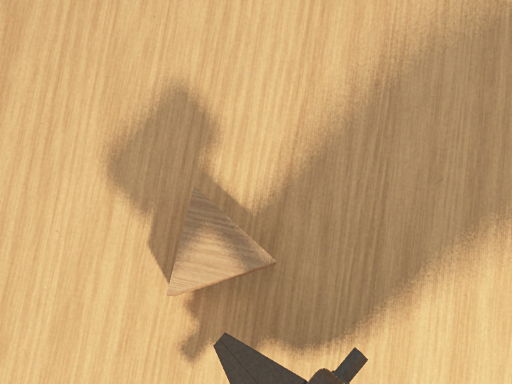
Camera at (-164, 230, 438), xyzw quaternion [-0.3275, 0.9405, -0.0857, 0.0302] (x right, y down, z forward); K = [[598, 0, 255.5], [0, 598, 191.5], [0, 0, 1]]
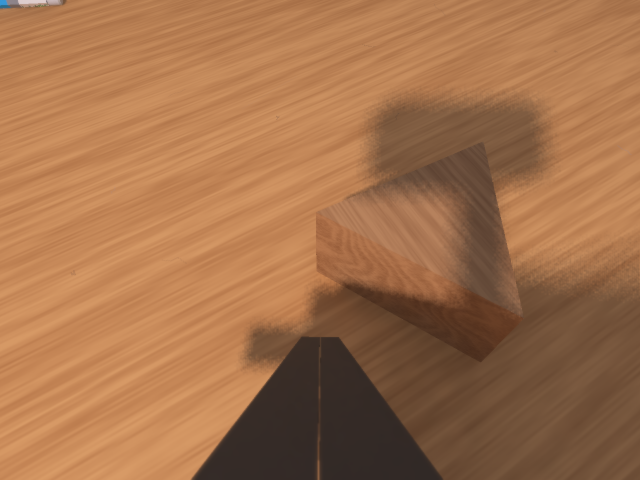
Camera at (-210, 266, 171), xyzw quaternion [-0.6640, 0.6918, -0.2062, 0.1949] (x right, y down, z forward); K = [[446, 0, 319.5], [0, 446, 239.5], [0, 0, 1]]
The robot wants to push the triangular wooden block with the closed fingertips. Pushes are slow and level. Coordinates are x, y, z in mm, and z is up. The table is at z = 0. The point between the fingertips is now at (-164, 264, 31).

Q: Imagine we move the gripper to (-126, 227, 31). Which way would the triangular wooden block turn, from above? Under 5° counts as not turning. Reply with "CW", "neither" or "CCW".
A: neither
